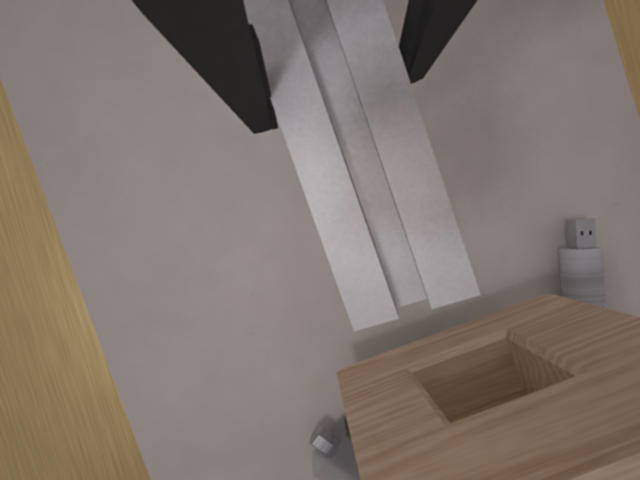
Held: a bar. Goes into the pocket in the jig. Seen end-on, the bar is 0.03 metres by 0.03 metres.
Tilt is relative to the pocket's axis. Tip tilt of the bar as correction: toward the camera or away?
As correction, the tip should be tilted 2° toward the camera.
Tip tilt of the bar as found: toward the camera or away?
As found, the tip is tilted 2° away from the camera.
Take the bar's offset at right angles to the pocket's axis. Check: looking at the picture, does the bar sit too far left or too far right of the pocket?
Too far left
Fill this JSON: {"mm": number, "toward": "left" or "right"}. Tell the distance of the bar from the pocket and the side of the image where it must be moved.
{"mm": 11.6, "toward": "right"}
